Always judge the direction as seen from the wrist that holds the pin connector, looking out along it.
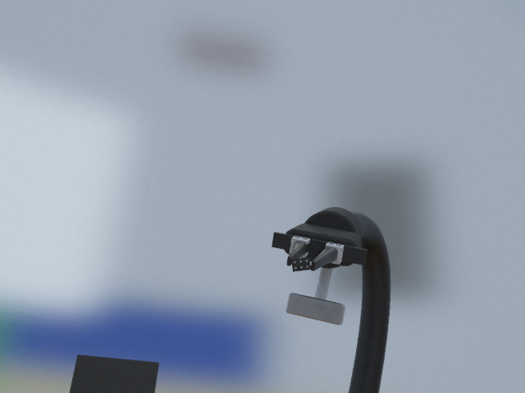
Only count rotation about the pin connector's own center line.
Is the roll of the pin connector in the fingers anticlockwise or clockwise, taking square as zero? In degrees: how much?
Clockwise, 18°
